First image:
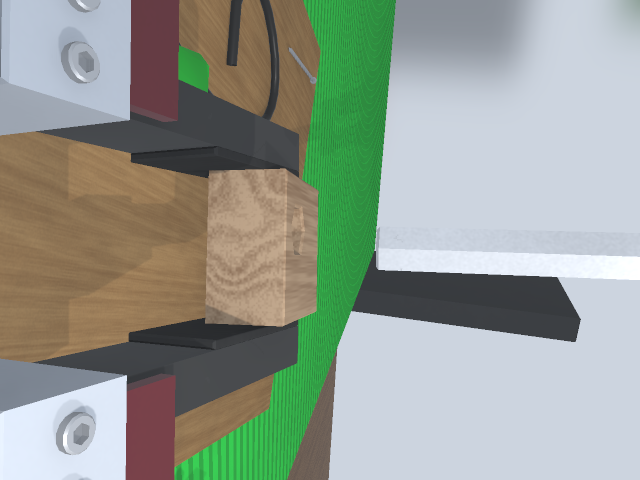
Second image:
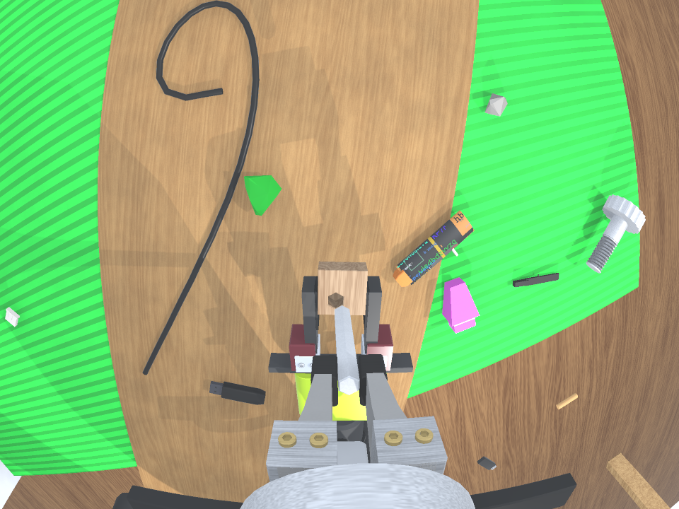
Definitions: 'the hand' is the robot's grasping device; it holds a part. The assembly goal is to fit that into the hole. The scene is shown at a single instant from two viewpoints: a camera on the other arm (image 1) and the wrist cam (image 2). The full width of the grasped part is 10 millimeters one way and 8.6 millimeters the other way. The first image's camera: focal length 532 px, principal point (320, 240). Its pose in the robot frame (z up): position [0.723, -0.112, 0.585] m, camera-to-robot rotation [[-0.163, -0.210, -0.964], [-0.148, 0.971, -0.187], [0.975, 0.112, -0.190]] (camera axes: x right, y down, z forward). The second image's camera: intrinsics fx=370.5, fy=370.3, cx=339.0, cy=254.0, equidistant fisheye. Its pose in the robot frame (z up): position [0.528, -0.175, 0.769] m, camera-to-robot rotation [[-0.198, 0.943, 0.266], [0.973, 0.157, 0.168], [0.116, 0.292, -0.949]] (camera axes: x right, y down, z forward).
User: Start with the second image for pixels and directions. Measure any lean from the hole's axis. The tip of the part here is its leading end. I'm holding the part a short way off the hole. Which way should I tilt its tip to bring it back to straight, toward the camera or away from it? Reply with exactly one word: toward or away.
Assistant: toward
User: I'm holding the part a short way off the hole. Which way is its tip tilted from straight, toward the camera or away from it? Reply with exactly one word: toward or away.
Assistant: away
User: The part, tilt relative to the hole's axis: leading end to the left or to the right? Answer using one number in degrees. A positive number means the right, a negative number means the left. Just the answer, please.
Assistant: -1
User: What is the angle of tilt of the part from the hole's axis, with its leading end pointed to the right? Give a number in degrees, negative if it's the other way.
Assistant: -1
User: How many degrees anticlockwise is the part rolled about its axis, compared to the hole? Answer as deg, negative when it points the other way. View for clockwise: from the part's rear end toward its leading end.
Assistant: 2
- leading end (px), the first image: (377, 248)
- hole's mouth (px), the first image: (298, 229)
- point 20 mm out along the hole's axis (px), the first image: (394, 230)
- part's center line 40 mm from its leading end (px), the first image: (587, 254)
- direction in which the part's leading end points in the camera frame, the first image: [-0.99, -0.03, 0.16]
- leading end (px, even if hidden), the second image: (341, 312)
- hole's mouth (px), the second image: (335, 300)
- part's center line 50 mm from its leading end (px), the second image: (346, 357)
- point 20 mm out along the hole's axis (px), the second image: (335, 315)
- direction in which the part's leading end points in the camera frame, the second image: [-0.03, -0.27, 0.96]
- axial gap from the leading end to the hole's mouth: 17 mm
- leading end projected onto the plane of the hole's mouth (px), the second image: (341, 300)
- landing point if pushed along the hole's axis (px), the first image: (298, 247)
